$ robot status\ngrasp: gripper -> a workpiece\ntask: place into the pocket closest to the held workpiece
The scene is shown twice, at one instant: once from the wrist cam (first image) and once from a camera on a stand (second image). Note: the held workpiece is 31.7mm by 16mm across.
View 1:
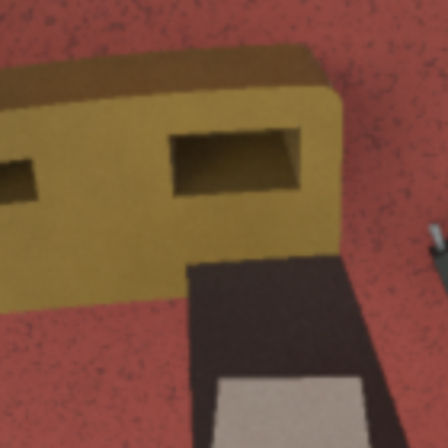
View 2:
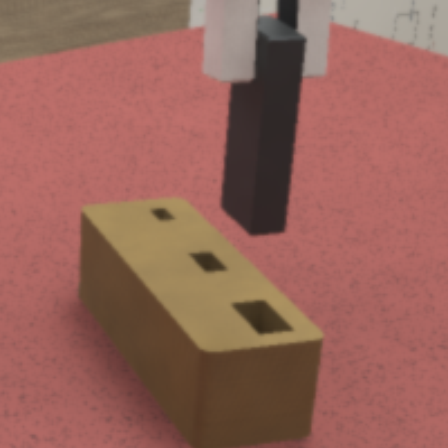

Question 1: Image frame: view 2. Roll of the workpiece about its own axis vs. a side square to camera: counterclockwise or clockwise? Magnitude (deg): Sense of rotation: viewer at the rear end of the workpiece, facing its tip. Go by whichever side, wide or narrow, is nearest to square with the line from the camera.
Counterclockwise, 25.7°

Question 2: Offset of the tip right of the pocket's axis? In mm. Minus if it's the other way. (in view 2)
-8.5

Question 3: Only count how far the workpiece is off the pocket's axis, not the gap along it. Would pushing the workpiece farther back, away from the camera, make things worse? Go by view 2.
No

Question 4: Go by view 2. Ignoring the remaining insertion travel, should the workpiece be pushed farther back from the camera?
Yes.

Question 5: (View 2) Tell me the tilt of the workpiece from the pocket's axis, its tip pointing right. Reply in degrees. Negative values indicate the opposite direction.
+0.2
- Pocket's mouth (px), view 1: (235, 162)
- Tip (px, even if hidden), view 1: (264, 289)
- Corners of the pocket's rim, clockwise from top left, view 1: (167, 135), (300, 127), (300, 189), (173, 197)
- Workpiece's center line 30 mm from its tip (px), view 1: (280, 373)
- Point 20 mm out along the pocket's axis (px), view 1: (240, 192)
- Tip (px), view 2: (252, 221)
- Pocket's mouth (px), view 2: (262, 316)
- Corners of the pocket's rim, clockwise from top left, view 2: (229, 303), (264, 299), (295, 330), (259, 334)
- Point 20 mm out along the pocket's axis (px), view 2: (266, 275)
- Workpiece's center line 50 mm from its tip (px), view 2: (263, 104)
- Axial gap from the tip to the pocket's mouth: 46.9 mm
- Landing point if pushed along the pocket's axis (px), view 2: (241, 322)
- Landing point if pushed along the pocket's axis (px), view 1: (249, 200)
